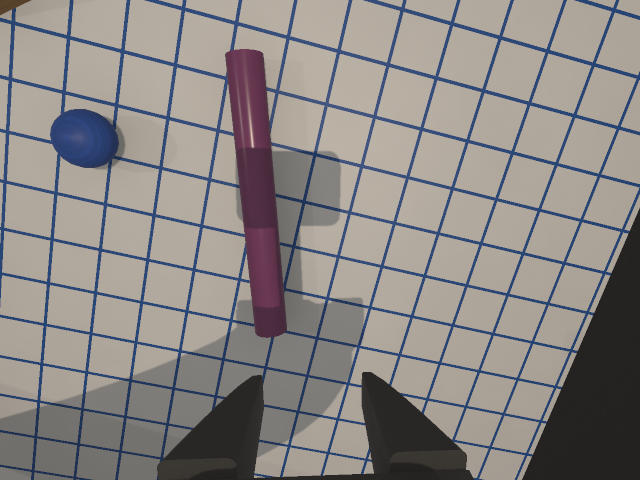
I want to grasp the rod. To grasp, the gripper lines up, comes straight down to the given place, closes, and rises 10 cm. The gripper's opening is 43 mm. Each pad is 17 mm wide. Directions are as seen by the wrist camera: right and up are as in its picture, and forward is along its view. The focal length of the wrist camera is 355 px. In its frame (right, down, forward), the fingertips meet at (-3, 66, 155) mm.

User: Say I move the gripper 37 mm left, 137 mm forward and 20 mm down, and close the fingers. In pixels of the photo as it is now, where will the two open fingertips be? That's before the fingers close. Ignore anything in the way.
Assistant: (245, 344) and (297, 342)

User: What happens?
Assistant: The fingers miss it, and close on air.

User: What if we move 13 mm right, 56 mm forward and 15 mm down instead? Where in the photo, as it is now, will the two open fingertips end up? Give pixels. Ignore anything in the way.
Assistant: (300, 377) and (372, 375)

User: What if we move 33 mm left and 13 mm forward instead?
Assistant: (197, 379) and (288, 377)

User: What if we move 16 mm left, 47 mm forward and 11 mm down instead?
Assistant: (248, 375) and (324, 372)

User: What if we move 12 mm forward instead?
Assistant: (267, 380) and (358, 377)

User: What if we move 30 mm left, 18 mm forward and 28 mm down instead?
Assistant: (207, 433) and (296, 430)

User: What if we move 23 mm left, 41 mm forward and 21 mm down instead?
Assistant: (234, 397) and (312, 395)

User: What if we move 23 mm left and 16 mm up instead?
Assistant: (211, 354) and (309, 352)

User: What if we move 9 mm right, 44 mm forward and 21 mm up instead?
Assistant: (292, 320) and (368, 319)
